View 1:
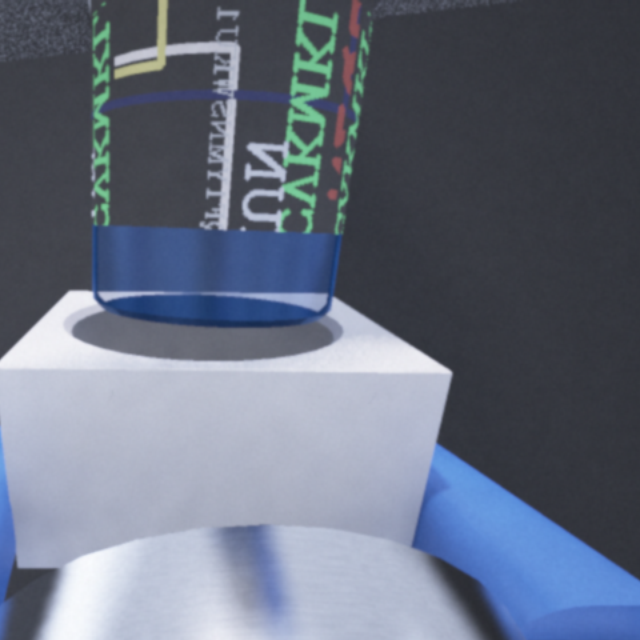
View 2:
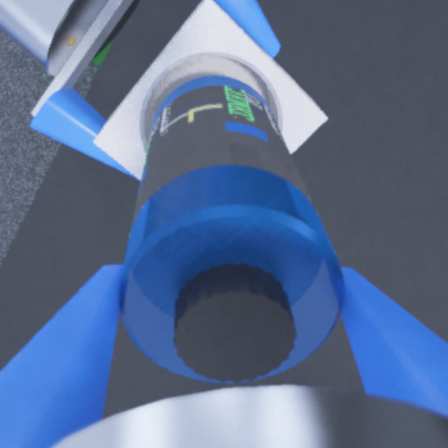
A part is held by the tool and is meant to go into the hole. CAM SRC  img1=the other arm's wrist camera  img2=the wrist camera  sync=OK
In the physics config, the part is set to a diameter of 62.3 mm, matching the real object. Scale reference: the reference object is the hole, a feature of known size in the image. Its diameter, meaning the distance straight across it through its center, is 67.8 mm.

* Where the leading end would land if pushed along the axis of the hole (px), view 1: (209, 316)
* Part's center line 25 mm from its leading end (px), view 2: (215, 157)
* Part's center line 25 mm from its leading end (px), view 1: (215, 208)
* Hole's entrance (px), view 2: (210, 128)
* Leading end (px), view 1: (209, 307)
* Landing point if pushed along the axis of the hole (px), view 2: (213, 137)
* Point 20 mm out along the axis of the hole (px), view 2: (211, 140)
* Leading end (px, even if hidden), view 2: (213, 138)

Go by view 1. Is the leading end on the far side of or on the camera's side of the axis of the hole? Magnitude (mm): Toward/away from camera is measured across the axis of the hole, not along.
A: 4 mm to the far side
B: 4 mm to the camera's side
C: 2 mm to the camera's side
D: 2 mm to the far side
A

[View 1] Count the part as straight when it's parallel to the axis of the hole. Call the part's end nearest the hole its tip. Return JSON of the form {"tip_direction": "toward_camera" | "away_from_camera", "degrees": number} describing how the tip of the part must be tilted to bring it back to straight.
{"tip_direction": "away_from_camera", "degrees": 4}

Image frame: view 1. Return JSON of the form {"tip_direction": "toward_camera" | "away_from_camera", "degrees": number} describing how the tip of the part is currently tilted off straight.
{"tip_direction": "toward_camera", "degrees": 4}

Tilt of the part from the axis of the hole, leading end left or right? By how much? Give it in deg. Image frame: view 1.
1 deg left

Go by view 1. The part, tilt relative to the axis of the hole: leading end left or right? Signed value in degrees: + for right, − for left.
-1
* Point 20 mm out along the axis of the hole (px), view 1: (203, 240)
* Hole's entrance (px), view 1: (200, 319)

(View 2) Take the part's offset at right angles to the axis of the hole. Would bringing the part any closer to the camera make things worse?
No

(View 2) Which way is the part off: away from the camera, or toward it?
away
